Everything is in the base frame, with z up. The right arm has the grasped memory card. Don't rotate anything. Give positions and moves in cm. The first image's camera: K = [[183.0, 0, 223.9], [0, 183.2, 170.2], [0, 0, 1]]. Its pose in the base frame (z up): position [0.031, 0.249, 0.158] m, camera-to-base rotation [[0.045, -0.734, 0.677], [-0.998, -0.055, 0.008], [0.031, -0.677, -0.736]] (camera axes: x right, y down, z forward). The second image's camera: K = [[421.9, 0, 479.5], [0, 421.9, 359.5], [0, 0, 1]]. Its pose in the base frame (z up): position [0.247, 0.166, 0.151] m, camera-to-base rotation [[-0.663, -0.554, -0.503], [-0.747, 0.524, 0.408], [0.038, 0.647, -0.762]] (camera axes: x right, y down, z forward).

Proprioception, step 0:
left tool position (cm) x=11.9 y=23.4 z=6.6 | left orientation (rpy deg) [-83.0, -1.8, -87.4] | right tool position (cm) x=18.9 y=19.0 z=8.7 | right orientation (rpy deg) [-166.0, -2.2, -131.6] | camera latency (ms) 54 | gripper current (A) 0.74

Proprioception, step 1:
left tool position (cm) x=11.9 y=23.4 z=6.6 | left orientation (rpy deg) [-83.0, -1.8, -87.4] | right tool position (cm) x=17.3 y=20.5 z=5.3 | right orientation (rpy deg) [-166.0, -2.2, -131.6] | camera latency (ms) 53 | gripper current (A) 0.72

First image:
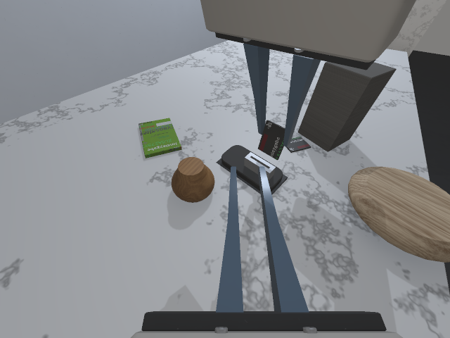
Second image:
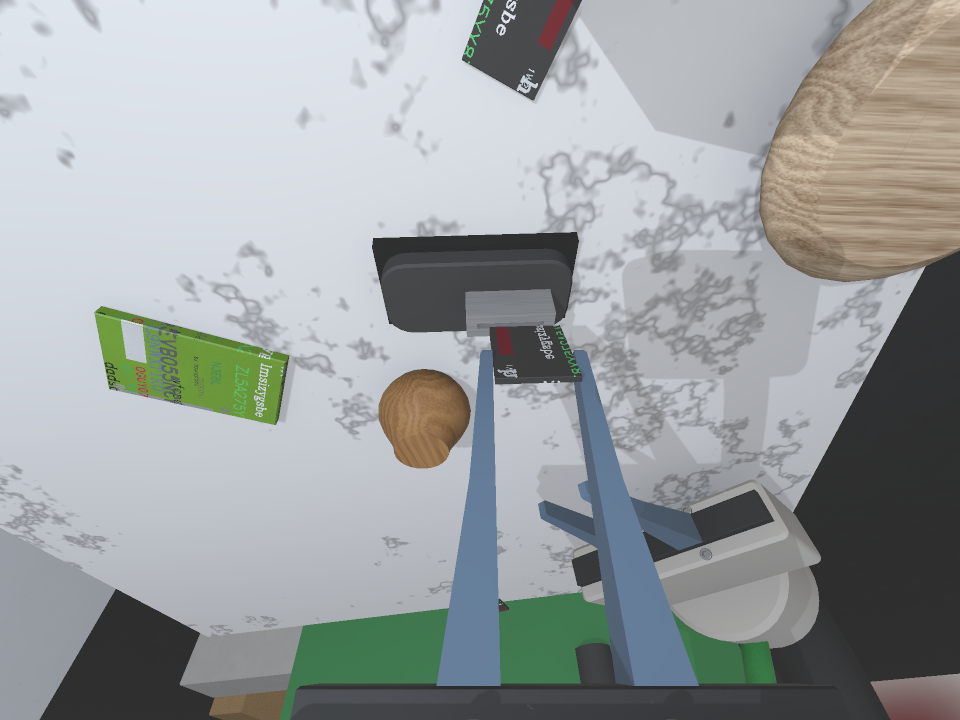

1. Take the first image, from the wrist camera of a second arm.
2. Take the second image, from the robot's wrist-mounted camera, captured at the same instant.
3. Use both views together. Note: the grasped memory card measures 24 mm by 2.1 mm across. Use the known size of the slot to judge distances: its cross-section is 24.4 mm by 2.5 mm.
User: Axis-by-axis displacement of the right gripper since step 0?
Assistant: x=-1.6 y=1.5 z=-3.4

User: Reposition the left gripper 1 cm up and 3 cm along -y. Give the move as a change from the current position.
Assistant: x=0.0 y=-3.0 z=1.0
